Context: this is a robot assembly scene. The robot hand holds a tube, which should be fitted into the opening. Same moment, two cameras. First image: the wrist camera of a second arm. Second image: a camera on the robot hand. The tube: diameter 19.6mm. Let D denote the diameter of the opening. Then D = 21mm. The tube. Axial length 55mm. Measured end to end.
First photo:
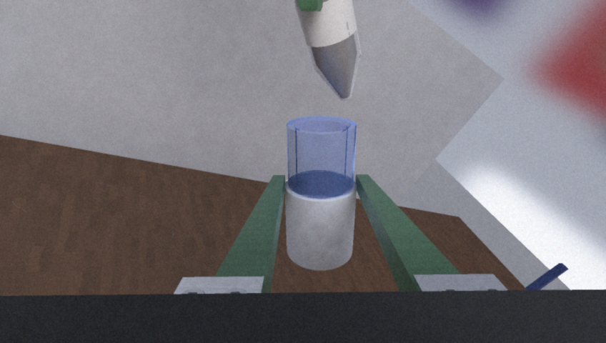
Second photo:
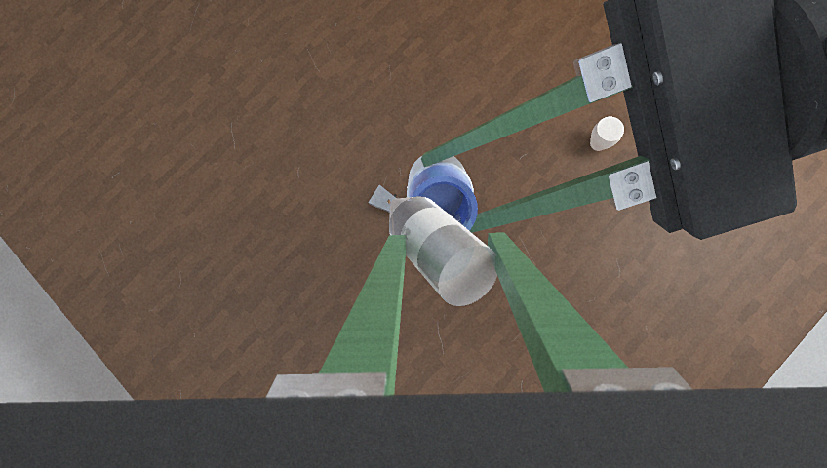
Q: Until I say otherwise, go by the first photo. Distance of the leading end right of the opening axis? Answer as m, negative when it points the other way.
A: +0.0095
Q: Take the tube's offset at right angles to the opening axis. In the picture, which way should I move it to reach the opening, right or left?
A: left
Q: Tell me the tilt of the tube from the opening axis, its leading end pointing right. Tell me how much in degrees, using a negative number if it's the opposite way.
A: +15
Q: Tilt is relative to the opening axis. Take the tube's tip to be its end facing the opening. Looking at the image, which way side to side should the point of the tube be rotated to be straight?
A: Left
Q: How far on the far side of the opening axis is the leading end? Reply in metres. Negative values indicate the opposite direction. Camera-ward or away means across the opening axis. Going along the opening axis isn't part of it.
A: +0.0164
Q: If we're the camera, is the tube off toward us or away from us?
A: away from us
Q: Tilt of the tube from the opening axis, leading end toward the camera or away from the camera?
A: away
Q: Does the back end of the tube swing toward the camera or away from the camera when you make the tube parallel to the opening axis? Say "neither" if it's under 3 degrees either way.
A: away
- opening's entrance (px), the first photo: (321, 124)
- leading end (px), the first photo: (345, 97)
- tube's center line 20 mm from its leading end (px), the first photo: (335, 53)
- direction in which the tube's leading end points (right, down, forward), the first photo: [0.29, 0.68, 0.67]
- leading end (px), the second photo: (396, 204)
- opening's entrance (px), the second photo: (443, 210)
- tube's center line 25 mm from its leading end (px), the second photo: (423, 231)
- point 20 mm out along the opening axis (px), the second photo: (445, 225)
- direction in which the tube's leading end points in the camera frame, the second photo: [-0.41, -0.43, 0.80]
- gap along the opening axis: 0.0078 m
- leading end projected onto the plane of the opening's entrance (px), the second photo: (397, 199)
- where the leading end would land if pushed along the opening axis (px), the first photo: (344, 115)
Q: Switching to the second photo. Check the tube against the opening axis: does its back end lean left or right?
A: right
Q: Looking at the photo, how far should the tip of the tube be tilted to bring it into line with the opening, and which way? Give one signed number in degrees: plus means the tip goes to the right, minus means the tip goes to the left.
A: 25°
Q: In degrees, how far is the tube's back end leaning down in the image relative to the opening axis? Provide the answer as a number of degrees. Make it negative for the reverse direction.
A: +8
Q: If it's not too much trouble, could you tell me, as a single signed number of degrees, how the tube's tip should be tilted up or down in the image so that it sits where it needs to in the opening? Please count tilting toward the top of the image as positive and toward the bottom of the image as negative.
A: -8°
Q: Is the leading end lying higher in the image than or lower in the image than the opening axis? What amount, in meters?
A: 0.0045 m higher
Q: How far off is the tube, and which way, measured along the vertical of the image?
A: 4.5 mm toward the top
